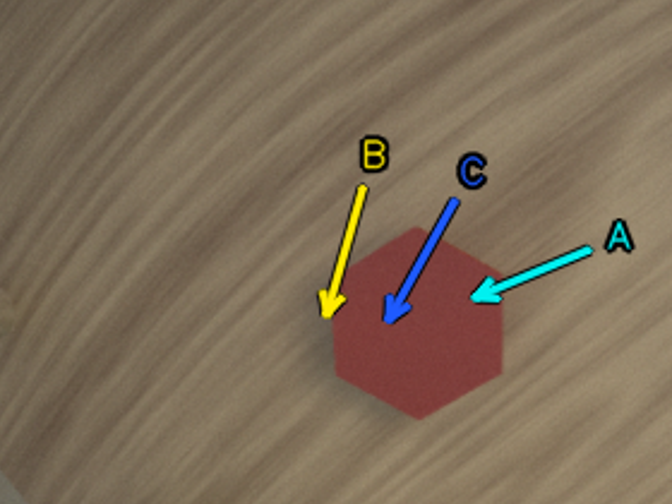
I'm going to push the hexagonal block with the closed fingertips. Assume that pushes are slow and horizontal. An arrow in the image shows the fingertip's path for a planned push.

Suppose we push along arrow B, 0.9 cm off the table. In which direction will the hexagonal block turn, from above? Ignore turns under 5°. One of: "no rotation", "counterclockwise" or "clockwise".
counterclockwise

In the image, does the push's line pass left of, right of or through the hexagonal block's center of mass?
Left of it

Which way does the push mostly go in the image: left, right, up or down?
down

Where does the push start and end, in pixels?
From (362, 188) to (326, 313)
